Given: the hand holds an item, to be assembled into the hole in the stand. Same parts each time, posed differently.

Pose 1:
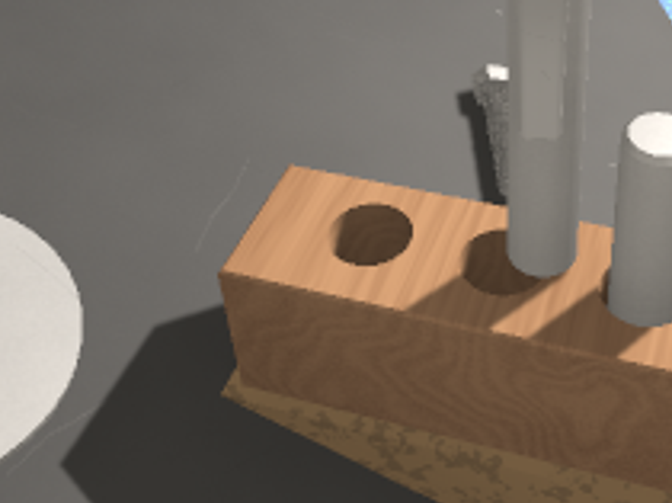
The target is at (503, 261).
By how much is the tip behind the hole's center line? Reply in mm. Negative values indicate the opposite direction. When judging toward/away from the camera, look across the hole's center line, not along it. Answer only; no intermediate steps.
1.5

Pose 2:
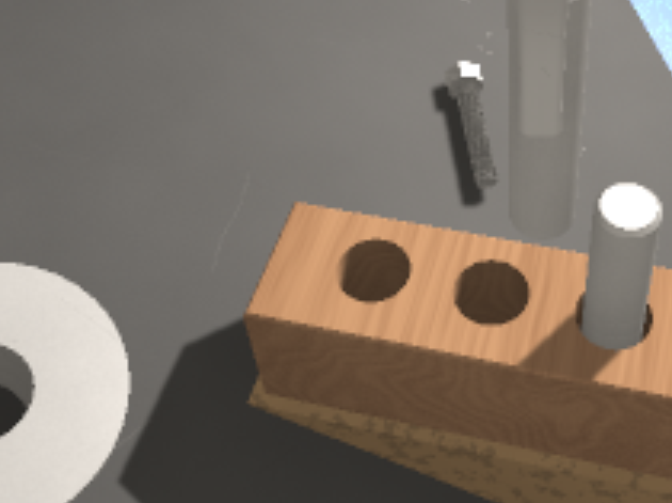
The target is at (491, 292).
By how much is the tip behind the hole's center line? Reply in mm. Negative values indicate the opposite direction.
-2.1

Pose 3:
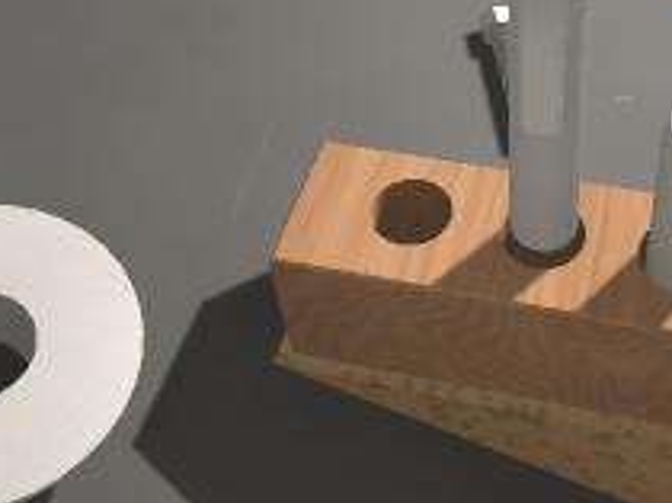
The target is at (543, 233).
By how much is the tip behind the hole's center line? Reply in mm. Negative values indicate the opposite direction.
0.0

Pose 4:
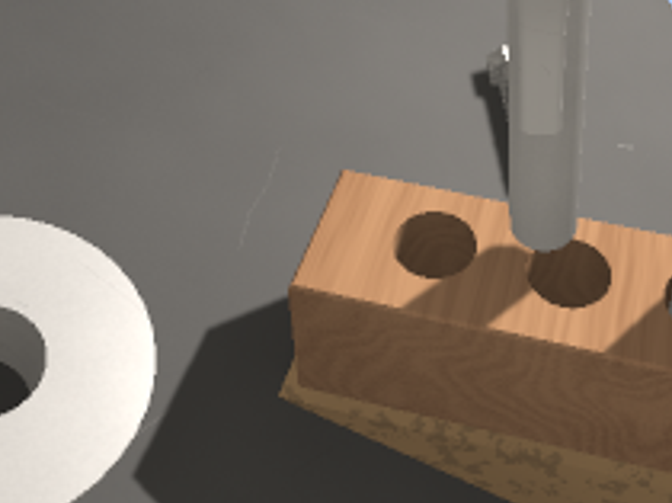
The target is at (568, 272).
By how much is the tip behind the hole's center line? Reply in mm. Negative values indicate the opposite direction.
4.6

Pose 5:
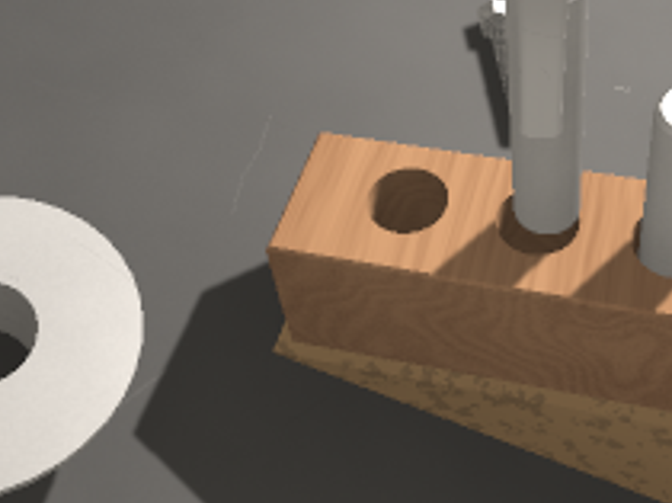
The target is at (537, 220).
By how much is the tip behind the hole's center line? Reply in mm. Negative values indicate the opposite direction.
1.2

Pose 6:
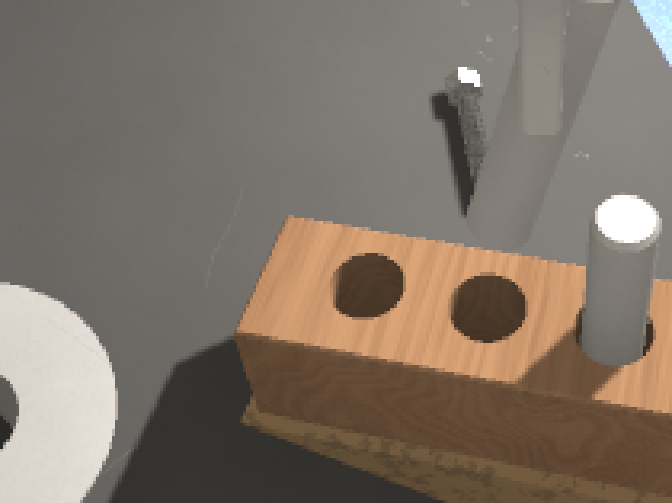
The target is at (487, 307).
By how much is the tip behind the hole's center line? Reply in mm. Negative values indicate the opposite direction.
-0.1

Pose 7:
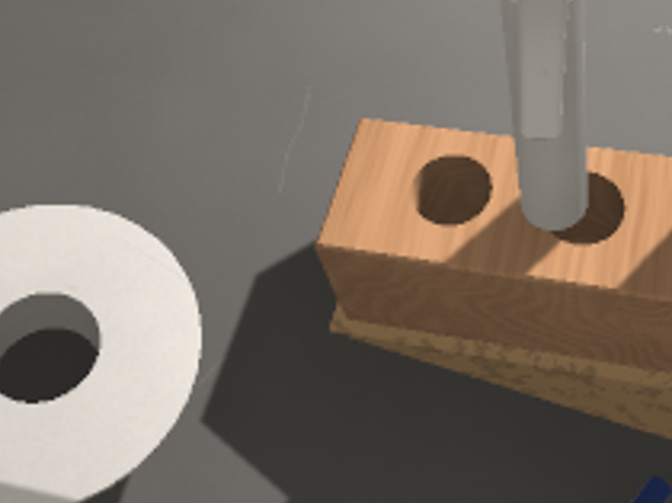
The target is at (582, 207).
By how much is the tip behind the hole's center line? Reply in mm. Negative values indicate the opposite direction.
0.6

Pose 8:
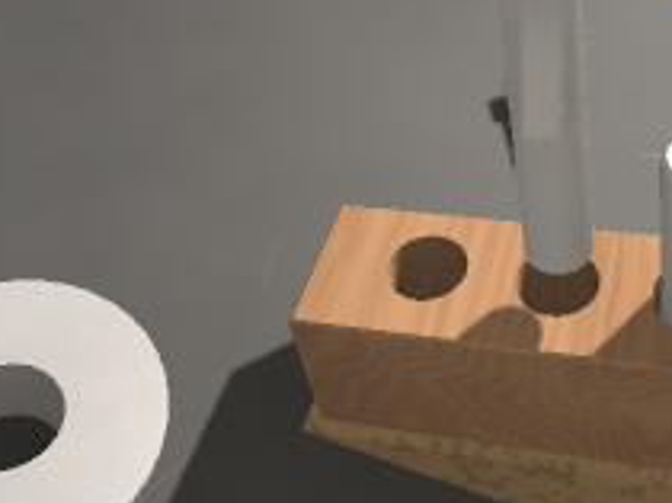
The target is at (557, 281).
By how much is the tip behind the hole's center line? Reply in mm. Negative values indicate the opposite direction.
-1.3
